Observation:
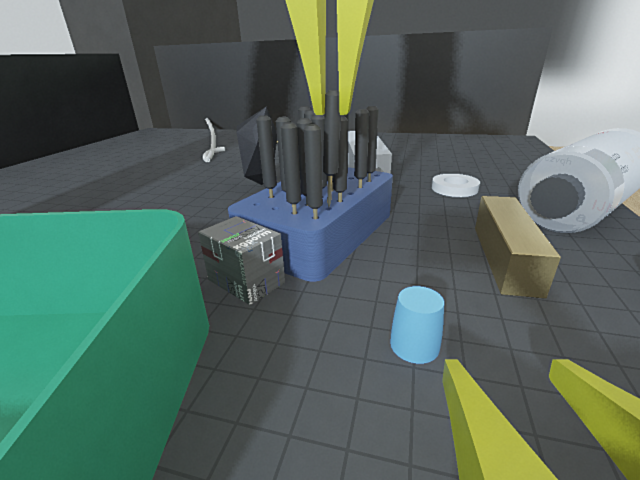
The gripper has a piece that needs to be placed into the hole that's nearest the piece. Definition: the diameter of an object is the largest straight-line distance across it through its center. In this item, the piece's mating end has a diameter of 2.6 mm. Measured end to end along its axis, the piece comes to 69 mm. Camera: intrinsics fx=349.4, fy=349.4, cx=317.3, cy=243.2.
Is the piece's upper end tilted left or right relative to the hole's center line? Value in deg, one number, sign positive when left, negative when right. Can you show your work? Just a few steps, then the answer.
Tip at [328, 207]
50 mm back along its center line: [332, 126]
If it were straight, that would be at [327, 126]
The difference has a component of 4.9 px right
At about 1.77 px/mm, that's 4.9 / 1.77 = 2.8 mm
Its upper end leans asin(2.8 / 50) = 3° that way, so its tip points left
=> -3

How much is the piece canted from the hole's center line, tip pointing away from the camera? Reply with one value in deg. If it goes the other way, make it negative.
2
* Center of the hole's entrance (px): [328, 208]
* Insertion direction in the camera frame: [0.03, 0.88, 0.48]
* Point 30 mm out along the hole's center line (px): [327, 162]
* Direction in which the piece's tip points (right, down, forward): [-0.02, 0.86, 0.50]

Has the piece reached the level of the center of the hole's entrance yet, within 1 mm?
Yes
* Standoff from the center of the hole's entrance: 0.2 mm
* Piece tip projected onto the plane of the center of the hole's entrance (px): [328, 207]
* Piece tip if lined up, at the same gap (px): [328, 208]
